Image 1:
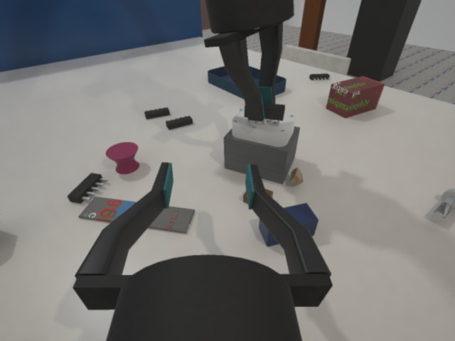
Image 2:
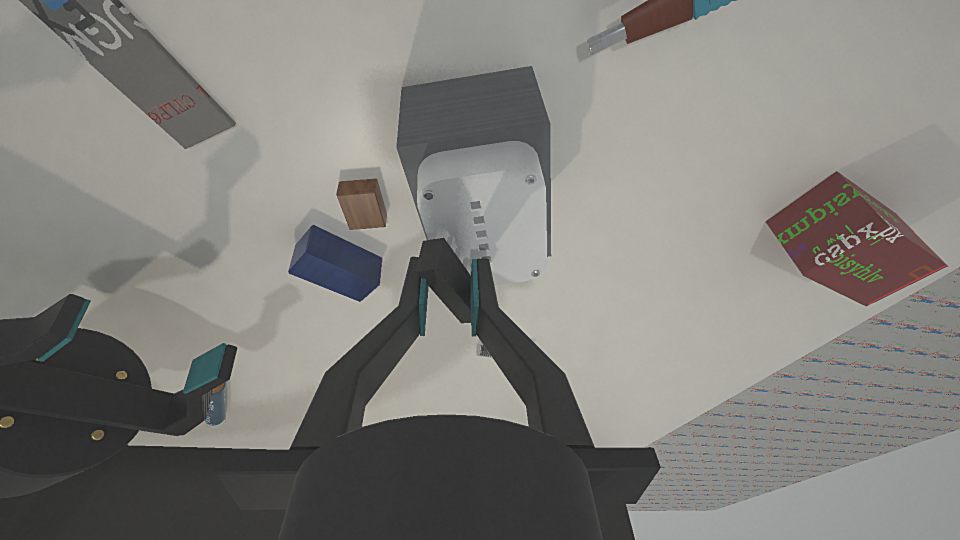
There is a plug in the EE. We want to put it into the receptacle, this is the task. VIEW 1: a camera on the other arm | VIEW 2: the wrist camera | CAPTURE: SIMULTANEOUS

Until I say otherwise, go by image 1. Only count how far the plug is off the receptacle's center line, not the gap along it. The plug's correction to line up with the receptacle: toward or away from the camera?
Away
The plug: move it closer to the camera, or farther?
Farther
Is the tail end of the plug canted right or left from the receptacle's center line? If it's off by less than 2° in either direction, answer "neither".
neither
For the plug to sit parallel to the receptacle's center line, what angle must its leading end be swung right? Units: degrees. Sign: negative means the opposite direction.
1.1
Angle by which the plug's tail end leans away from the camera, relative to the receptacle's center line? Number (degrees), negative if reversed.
-13.0
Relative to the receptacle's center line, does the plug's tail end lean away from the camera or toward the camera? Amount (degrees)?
toward, 13.0°
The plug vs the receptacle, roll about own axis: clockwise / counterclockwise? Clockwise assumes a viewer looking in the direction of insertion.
counterclockwise
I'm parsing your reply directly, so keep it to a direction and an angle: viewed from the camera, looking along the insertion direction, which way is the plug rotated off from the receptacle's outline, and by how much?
counterclockwise 14.1°
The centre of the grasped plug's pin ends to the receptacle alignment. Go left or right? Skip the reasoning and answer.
left
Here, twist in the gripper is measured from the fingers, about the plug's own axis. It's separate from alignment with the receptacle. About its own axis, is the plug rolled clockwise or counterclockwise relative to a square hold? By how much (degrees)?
counterclockwise, 25.8°
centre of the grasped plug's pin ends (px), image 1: (263, 123)
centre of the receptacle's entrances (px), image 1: (261, 119)
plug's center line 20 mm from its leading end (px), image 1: (264, 108)
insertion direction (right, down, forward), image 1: [0.02, 0.78, 0.62]
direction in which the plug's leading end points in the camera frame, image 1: [0.03, 0.62, 0.78]
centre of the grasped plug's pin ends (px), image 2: (459, 249)
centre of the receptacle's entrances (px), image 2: (481, 234)
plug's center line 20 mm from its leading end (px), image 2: (451, 290)
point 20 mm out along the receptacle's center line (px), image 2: (484, 272)
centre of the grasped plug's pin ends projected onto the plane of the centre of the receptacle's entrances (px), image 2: (459, 247)
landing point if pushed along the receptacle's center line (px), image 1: (262, 124)
